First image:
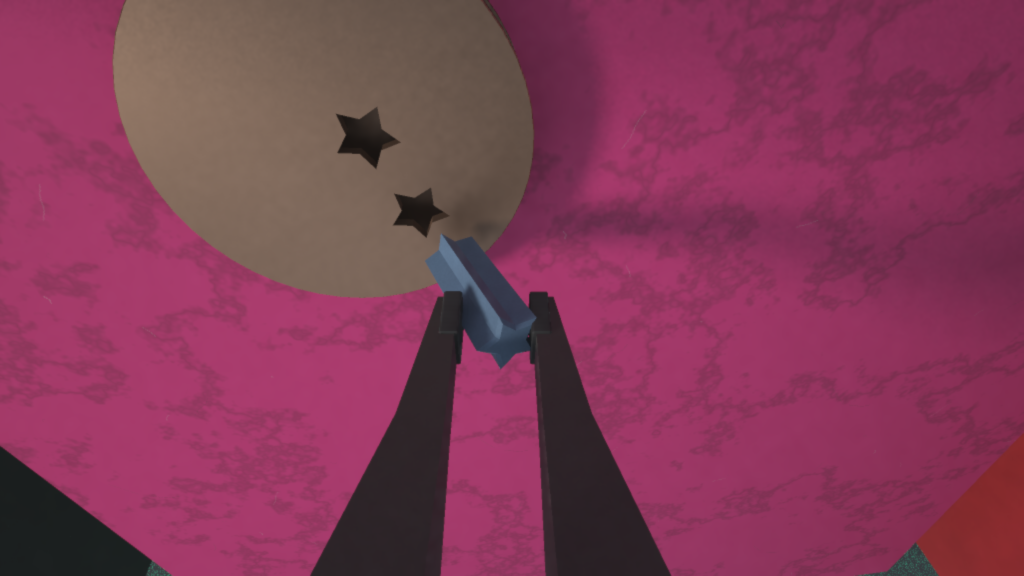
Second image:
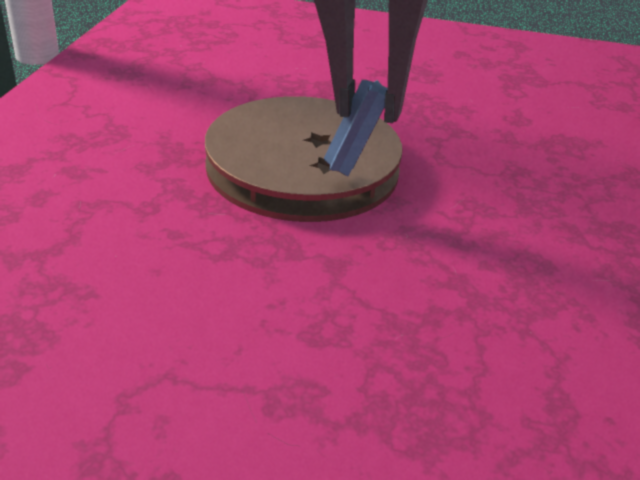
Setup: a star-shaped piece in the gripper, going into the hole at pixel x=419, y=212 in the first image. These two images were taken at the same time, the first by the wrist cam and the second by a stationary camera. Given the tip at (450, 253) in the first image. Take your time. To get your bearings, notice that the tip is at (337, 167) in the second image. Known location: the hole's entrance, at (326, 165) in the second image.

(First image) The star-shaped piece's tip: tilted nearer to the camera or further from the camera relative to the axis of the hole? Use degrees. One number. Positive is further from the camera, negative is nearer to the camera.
9

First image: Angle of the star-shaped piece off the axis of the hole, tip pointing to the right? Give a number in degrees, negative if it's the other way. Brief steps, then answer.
Tip at (450, 253)
50 mm back along its center line: (494, 319)
If it were straight, that would be at (450, 338)
The difference has a component of 43.2 px to the right
At about 2.91 px/mm, that's 43.2 / 2.91 = 14.8 mm
Its rear end leans asin(14.8 / 50) = 17° that way, so its tip points to the left
Answer: -17

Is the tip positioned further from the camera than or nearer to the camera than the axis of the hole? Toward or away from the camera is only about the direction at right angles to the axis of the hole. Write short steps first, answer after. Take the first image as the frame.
The first image: tip at (450, 253), hole at (419, 212)
The second image: tip at (337, 167), hole at (326, 165)
Let g be the gap along the axis, d the offset away from the first image's camera, and s the offset to the right in the first image
s ≈ 13.8 mm
In the first image it looks 15.4 mm out along the axis: 0.52 g + 0.85 d - 0.05 s = 15.4
In the second image it looks -1.0 mm out along the axis: 0.86 g - 0.47 d - 0.19 s = -1.0
Solving: g = 9.2 mm, d = 13.3 mm
Answer: further

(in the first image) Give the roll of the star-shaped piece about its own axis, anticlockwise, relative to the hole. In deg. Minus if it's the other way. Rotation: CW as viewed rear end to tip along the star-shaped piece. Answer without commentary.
-26
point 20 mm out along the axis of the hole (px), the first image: (416, 239)
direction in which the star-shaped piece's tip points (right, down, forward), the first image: [-0.40, -0.50, 0.77]
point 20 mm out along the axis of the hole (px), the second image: (328, 140)
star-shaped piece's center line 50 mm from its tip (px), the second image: (369, 105)
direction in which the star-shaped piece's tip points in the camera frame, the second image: [-0.39, 0.74, 0.55]
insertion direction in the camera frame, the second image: [-0.06, 0.80, 0.60]
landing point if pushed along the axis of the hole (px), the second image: (336, 179)
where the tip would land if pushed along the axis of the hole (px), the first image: (450, 241)
